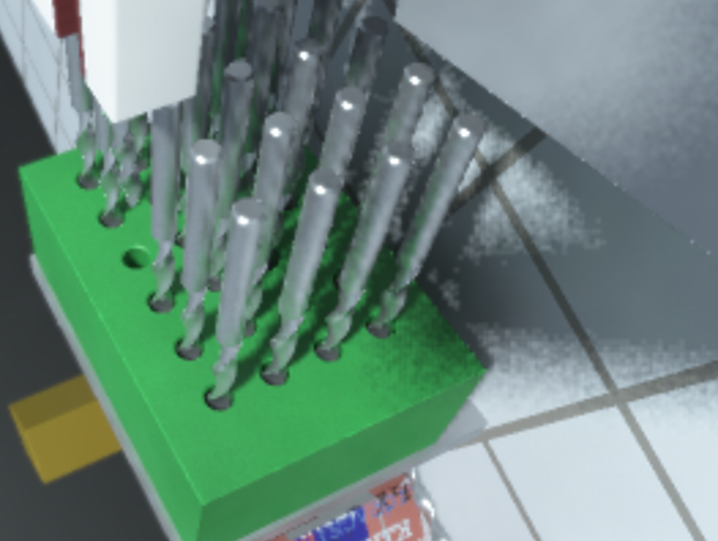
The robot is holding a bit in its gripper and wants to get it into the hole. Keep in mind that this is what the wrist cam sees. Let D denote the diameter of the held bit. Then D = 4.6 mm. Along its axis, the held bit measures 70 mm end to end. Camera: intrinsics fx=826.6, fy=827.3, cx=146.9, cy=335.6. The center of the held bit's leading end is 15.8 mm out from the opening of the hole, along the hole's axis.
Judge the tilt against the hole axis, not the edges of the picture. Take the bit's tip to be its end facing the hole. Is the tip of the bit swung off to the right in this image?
Yes.
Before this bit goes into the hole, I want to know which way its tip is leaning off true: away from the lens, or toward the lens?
Away from the lens
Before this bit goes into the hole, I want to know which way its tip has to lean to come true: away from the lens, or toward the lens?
Toward the lens
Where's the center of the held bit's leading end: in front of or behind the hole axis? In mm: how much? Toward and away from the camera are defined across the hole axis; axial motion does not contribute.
Behind, 2.5 mm
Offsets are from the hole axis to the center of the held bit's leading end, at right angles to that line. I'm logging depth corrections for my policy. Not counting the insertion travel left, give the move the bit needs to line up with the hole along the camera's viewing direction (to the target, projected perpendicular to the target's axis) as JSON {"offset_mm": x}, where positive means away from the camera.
{"offset_mm": -2.5}
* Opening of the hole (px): [136, 257]
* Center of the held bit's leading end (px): [131, 196]
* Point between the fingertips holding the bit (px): [110, 44]
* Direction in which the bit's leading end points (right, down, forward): [0.07, 0.31, 0.95]
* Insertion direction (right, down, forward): [0.00, 0.53, 0.85]
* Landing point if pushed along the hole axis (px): [132, 247]
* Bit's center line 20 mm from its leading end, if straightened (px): [129, 117]
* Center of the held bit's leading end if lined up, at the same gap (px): [135, 206]
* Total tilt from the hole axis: 14°
